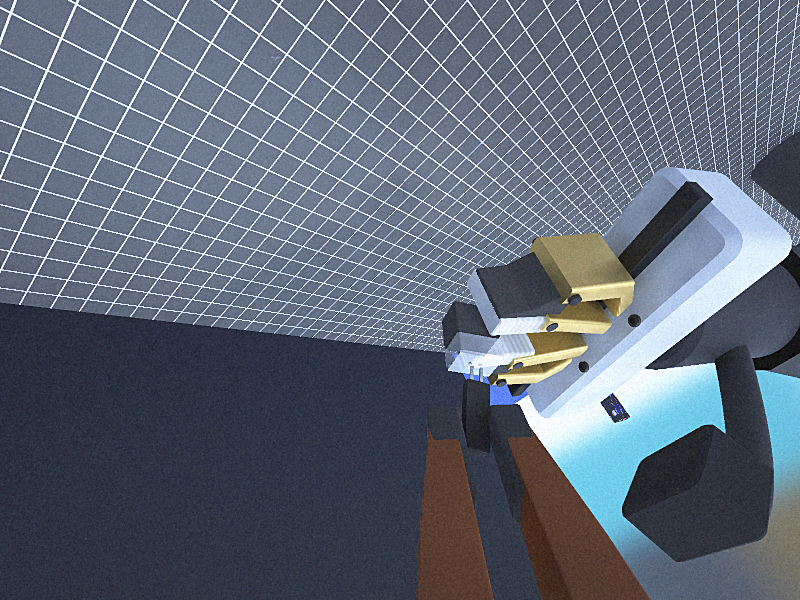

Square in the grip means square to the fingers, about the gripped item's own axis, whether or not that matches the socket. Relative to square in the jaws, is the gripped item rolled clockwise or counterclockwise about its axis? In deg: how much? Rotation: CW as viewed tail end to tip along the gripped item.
Hard to tell from this view: somewhere between 39.0° clockwise and 5.0° clockwise. A closer look or another angle would help.

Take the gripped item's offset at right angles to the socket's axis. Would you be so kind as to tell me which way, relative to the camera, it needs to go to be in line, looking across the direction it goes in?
Toward the camera

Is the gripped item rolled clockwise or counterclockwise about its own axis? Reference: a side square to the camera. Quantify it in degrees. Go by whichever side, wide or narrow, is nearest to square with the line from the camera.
Can't tell exactly from this view: probably between 27.0° clockwise and 7.0° counterclockwise. A closer look or another angle would help.

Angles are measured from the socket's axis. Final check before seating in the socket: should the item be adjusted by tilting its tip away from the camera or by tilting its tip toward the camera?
It should be adjusted by tilting its tip 4.0° toward the camera.

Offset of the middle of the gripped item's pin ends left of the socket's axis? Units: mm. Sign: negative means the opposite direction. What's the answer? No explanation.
-0.3

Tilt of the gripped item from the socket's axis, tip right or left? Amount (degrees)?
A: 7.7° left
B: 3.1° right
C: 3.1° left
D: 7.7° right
D

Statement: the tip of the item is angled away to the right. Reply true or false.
true

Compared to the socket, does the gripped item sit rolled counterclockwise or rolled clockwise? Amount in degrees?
Can't tell exactly from this view: somewhere between 1.0° clockwise and 33.0° counterclockwise. A closer look or another angle would help.

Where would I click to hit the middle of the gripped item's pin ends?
(476, 367)

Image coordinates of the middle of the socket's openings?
(475, 364)

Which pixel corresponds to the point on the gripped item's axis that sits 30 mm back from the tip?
(475, 447)

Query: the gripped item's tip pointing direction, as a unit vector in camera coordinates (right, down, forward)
[0.13, -0.72, 0.68]

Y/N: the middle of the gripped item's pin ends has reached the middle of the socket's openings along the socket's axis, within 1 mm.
Yes

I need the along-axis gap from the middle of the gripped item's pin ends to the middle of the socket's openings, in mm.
0.5 mm

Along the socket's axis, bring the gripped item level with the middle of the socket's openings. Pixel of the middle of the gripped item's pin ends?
(476, 366)

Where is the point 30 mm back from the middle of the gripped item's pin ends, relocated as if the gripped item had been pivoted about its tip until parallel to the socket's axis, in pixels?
(488, 449)
